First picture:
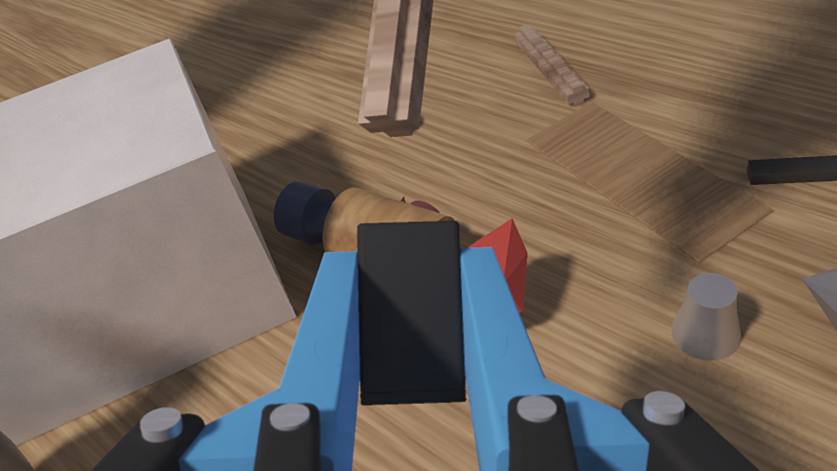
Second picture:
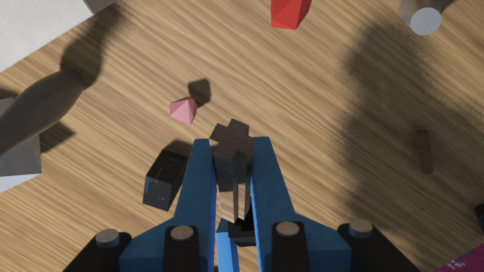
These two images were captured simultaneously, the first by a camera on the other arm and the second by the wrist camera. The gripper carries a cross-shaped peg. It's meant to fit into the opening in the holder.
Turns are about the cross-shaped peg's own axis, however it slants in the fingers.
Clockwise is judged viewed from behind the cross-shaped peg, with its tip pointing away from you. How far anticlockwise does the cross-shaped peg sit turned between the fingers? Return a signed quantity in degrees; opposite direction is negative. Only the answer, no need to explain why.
-27
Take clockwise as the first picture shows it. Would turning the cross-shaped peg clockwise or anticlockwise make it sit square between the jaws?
Clockwise
